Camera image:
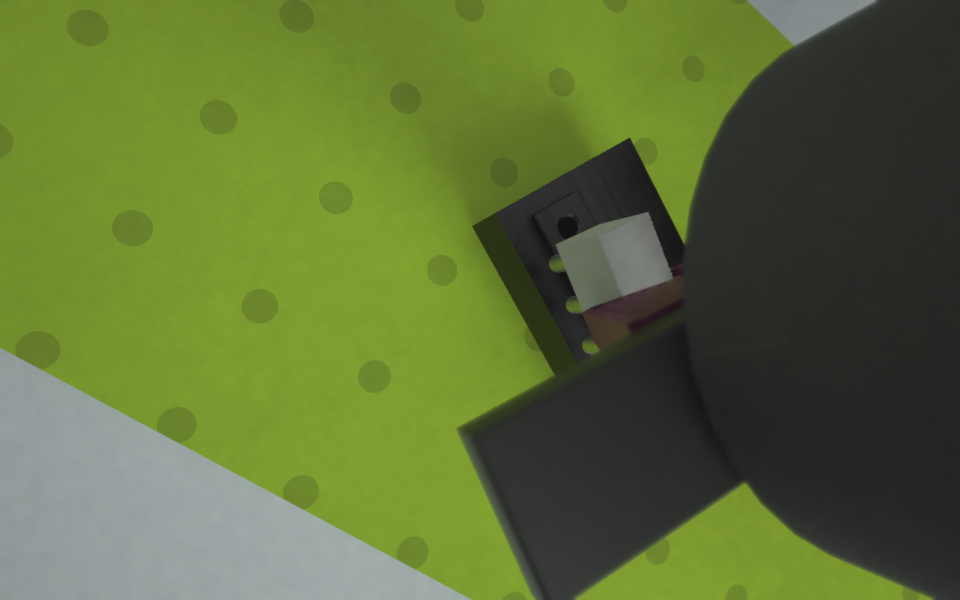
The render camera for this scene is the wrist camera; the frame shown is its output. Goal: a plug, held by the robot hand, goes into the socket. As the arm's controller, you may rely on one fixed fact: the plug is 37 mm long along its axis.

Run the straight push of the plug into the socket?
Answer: Not yet. Swing the plug's tail end 2 degrees up in the image, pivoting on its leading end. Twist it 6 degrees counterclockwise, as seen from its tail end. Move the plug 10.4 mm up in the image and 8.9 mm farther from the camera. Then guide it straight in.
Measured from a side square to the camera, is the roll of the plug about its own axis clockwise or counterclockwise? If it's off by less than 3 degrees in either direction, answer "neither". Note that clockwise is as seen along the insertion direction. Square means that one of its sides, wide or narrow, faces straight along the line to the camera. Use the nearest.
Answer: Counterclockwise
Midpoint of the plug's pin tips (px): [573, 304]
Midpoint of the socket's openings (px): [589, 264]
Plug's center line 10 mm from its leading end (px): [592, 304]
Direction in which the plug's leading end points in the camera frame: [-0.32, 0.00, 0.95]
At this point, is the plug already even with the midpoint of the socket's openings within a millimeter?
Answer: No
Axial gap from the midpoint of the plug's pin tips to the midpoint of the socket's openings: 4.4 mm
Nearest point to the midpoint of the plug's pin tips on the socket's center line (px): [597, 262]
